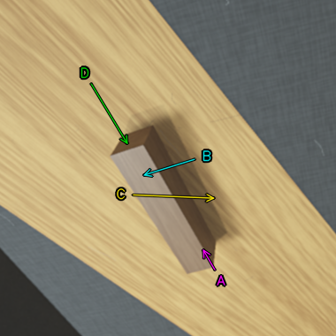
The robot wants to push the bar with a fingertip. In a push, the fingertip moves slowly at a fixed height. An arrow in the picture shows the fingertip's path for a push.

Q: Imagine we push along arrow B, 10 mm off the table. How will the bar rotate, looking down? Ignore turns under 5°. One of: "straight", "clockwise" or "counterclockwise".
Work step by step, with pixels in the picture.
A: The push goes from [194, 159] to [144, 174].
In the picture, it goes mostly left.
The center of mass is at [171, 205]. Projected to the push's height, it's at [172, 201].
The push's line passes above the center of mass.
Pushing left, above the center of mass, turns it counterclockwise.
Answer: counterclockwise
